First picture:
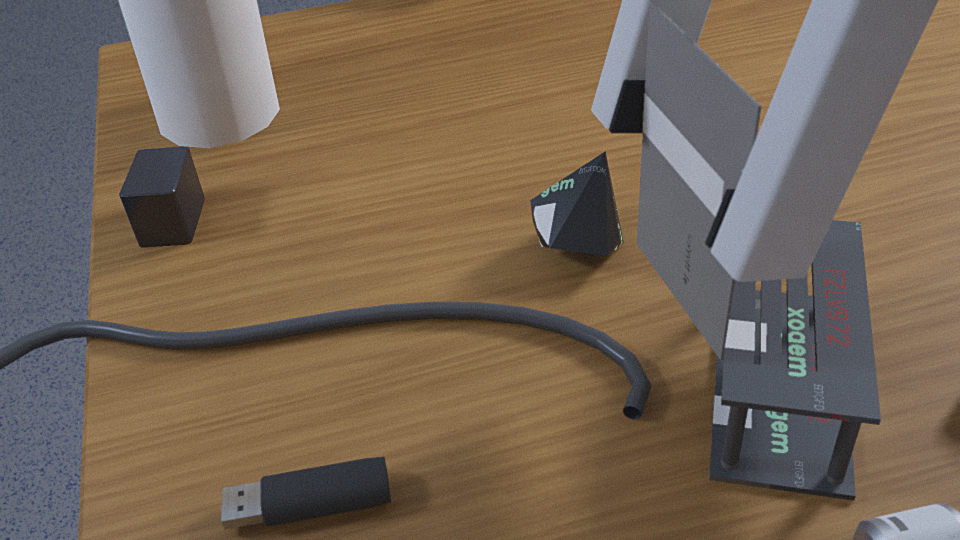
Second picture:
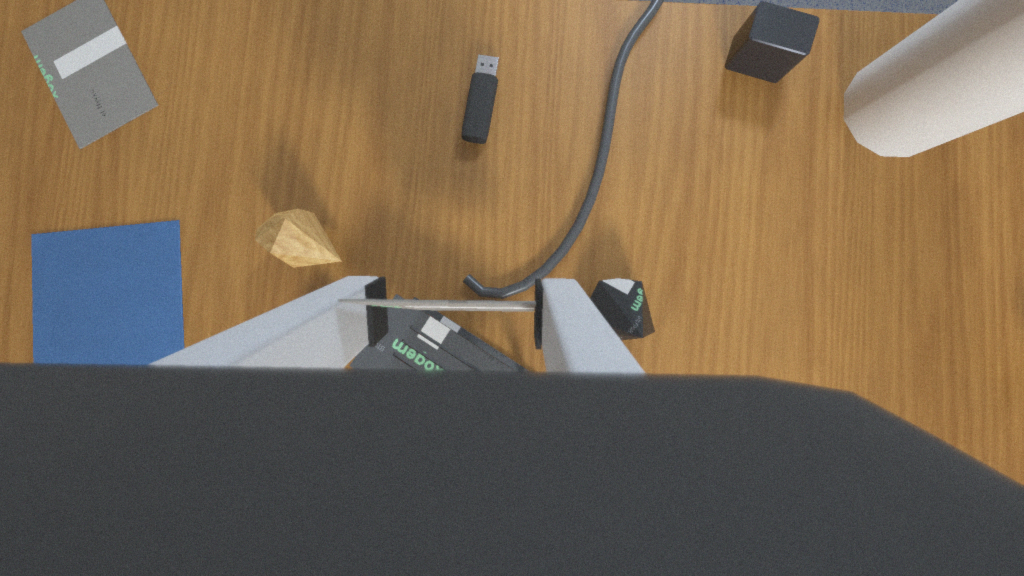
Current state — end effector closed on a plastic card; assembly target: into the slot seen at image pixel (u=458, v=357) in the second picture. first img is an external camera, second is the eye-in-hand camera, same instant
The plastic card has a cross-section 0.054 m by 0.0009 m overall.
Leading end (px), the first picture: [677, 298]
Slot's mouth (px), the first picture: [758, 298]
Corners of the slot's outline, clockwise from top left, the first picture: [756, 241], [762, 242], [760, 363], [754, 362]
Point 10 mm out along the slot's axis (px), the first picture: [762, 274]
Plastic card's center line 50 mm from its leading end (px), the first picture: [689, 167]
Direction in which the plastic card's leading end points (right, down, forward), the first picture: [0.07, 0.73, 0.68]
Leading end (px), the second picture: [477, 309]
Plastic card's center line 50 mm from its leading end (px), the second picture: [458, 306]
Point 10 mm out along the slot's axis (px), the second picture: [454, 359]
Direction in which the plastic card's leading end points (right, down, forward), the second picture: [0.05, 0.08, 1.00]
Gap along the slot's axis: 0.8 mm
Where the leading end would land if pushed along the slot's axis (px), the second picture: [477, 309]
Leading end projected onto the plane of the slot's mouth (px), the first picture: [676, 300]
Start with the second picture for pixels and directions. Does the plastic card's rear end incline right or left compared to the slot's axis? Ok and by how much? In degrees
Left, 1°
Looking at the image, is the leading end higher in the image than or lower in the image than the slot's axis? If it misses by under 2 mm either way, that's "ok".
Higher
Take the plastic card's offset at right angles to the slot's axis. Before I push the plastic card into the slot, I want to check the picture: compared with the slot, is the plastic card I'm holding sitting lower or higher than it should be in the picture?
higher
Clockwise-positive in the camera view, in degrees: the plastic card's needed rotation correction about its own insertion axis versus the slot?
32°
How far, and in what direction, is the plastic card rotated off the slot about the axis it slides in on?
32 degrees counterclockwise
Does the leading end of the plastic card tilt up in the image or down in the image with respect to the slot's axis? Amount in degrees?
Down, 1°
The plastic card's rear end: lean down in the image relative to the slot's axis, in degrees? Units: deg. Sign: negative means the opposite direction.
-1
